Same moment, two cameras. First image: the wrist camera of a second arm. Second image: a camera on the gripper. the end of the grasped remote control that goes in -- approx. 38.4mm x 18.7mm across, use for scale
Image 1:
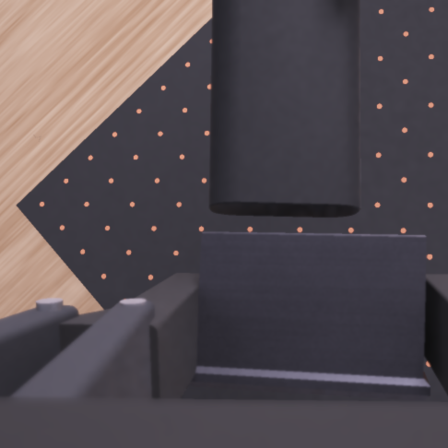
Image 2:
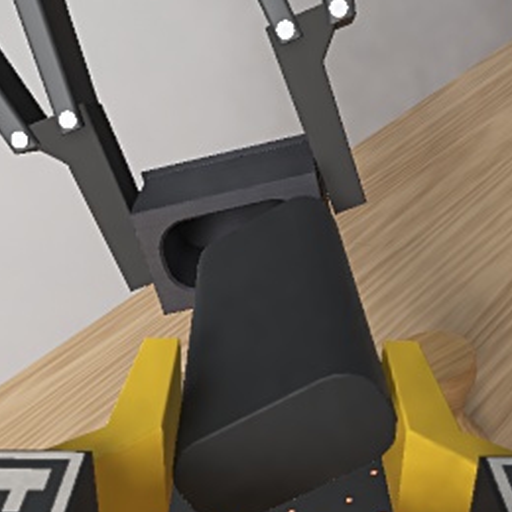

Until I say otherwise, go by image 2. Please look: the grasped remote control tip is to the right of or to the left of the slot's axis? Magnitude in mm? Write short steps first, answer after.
Leading end at [268, 248], slot at [236, 247]
Gap along the axis ≈ 7.7 mm
Pushed straight in, it lands at [268, 237]
Its miss has a component of 31.2 px to the right
Scale that way ≈ 3.63 px/mm
Offset = 31.2 / 3.63 = 8.6 mm
Answer: right, 8.6 mm
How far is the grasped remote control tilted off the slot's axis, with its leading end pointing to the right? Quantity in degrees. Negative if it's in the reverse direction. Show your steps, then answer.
Leading end at [268, 248]
50 mm back along its center line: [275, 343]
If it were straight, that would be at [267, 345]
The difference has a component of 7.9 px to the right
At about 4.85 px/mm, that's 7.9 / 4.85 = 1.6 mm
Its tail end leans asin(1.6 / 50) = 2° that way, so its leading end points to the left
Answer: -2
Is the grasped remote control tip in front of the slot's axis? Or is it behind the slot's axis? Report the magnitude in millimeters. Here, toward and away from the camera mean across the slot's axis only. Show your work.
Image 2: leading end at [268, 248], slot at [236, 247]
Image 1: leading end at [284, 210], slot at [319, 241]
Let g be the gap along the axis, d the offset away from image 2's camera, and s the offset to the right in image 2
s ≈ 8.6 mm
In image 2 it looks -0.4 mm out along the axis: 0.4 g + 0.92 d - 0.05 s = -0.4
In image 1 it looks 7.6 mm out along the axis: 0.99 g - 0.11 d - 0.05 s = 7.6
Solving: g = 7.7 mm, d = -3.3 mm
Answer: in front, 3.3 mm
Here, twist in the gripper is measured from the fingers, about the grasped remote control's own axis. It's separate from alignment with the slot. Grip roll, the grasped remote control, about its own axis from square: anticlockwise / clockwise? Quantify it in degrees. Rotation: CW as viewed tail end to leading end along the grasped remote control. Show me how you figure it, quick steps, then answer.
Across its leading end, its midline runs from [206, 282] to [331, 214]
Square in the fingers, that would run from [195, 248] to [340, 249]
So it's rolled about 31° anticlockwise
Answer: anticlockwise, 31°
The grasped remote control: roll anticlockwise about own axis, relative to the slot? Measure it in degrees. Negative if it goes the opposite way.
16
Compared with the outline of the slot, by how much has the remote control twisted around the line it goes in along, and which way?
Anticlockwise, 16°.
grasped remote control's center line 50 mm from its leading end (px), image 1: [285, 22]
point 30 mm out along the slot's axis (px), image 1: [324, 125]
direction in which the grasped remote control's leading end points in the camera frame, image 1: [0.00, 1.00, -0.08]
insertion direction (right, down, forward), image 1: [-0.04, 1.00, -0.08]
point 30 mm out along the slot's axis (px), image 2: [231, 296]
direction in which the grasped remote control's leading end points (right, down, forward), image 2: [-0.04, -0.42, 0.90]
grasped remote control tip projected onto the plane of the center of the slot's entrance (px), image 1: [283, 240]
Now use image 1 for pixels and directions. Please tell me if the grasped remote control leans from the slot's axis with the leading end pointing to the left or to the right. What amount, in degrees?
right, 2°
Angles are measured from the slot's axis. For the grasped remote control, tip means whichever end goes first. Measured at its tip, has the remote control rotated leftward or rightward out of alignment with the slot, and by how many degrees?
Rightward, 2°
